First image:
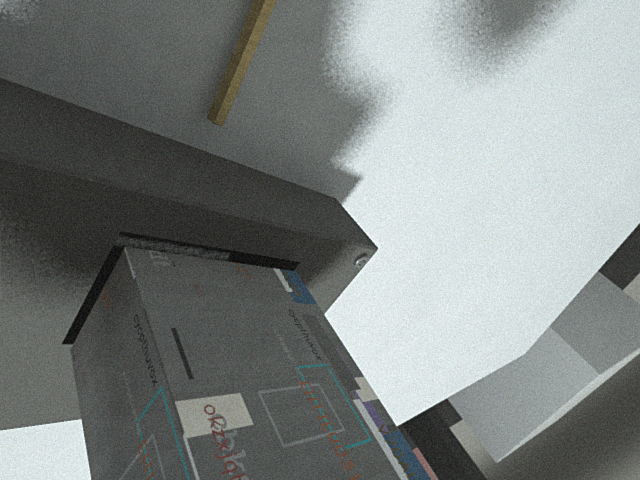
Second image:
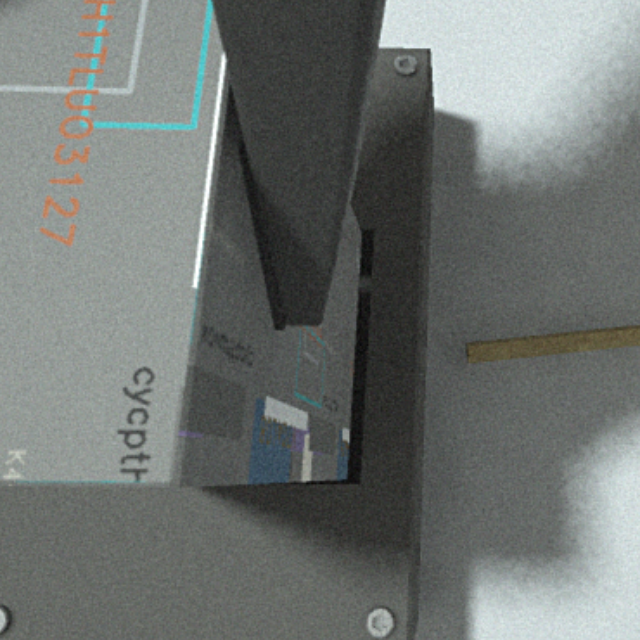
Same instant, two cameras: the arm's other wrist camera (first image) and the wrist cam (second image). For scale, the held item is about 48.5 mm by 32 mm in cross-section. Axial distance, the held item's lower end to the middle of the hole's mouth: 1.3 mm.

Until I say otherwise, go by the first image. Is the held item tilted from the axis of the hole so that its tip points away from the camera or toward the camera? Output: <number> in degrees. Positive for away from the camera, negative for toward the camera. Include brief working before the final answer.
If it were straight, the held item would be seen about 53° from end-on
It's seen about 53° from end-on
Its tail end leans 53 - 53 = 0°
=> 0
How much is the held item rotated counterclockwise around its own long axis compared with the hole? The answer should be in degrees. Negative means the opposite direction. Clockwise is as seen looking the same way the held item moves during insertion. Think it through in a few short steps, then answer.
Across its tip, its midline runs from (97, 300) to (265, 308)
Matched to the hole, that would run from (97, 300) to (265, 308)
So it's rolled about 0°
=> 0
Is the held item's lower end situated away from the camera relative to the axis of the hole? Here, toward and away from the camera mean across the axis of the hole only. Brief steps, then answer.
The first image: tip at (195, 305), hole at (194, 298)
The second image: tip at (273, 349), hole at (280, 348)
Let g be the gap along the axis, d the offset away from the first image's camera, and s the offset to the right in the first image
s ≈ -0.5 mm
In the first image it looks 1.7 mm out along the axis: 0.79 g + 0.61 d = 1.7
In the second image it looks 0.9 mm across the axis (down is positive): 0.96 d + 0.27 s = 0.9
Solving: g = 1.3 mm, d = 1.1 mm
=> Yes
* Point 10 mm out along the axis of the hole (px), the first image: (207, 328)
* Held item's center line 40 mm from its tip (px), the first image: (256, 452)
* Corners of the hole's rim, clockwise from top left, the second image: (207, 225), (374, 229), (360, 484), (175, 482)
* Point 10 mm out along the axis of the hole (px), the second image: (267, 340)
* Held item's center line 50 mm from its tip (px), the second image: (180, 286)
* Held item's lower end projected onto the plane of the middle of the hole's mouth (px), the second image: (274, 350)
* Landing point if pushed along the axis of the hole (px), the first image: (193, 301)
